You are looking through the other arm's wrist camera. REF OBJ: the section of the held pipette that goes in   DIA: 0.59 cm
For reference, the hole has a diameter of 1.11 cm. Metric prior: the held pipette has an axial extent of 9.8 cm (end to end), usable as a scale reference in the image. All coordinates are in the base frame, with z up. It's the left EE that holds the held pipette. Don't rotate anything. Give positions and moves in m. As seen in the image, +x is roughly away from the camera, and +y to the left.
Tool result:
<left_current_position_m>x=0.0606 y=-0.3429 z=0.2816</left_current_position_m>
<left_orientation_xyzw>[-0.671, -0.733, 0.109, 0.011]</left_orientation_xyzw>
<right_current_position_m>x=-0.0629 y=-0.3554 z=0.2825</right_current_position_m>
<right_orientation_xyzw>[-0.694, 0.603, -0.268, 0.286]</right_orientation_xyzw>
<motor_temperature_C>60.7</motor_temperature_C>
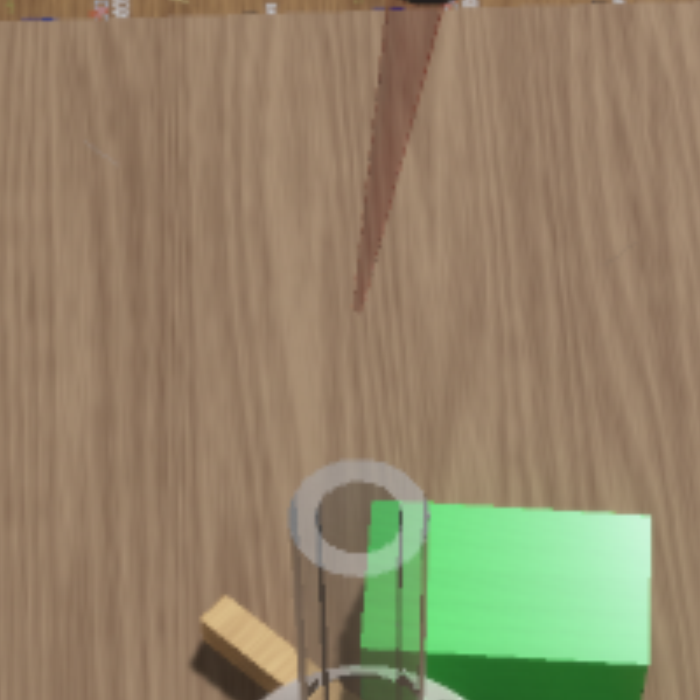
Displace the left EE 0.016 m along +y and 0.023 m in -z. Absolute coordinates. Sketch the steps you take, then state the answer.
Now at x=0.0606 y=-0.3429 z=0.2816
Move by x=0.0000 y=0.0160 z=-0.0230
x: 0.0606 + 0.0000 = 0.0606
y: -0.3429 + 0.0160 = -0.3269
z: 0.2816 - 0.0230 = 0.2586
Final answer: x=0.0606 y=-0.3269 z=0.2586
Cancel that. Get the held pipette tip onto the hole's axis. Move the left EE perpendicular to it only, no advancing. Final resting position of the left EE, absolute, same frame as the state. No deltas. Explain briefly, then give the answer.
Now at x=0.0606 y=-0.3429 z=0.2816
Move by x=-0.0029 y=-0.0003 z=0.0000
x: 0.0606 - 0.0029 = 0.0577
y: -0.3429 - 0.0003 = -0.3432
z: 0.2816 + 0.0000 = 0.2816
Final answer: x=0.0577 y=-0.3432 z=0.2816
